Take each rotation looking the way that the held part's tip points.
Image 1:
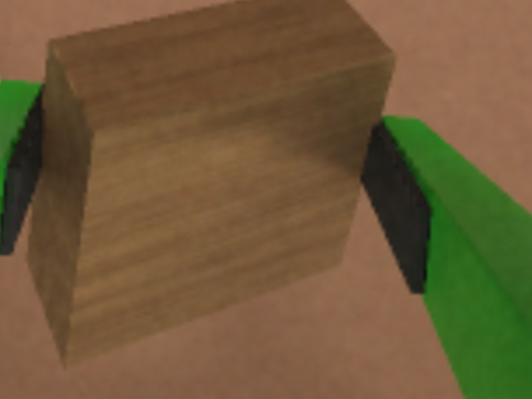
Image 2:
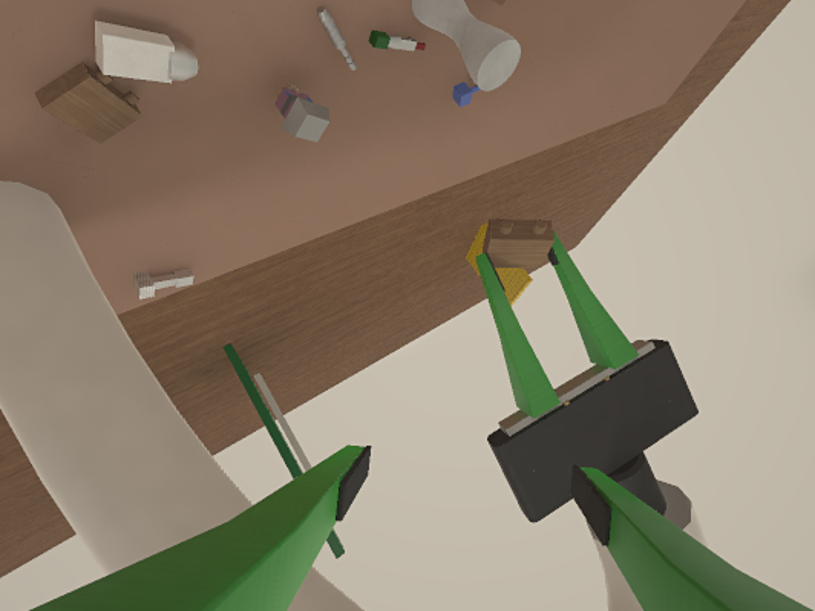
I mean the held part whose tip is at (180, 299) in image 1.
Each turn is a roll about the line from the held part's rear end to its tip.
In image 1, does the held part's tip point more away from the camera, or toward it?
away
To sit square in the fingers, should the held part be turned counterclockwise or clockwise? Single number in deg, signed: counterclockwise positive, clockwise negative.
-28
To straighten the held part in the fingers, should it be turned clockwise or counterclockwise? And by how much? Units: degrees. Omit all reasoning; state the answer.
clockwise, 28°
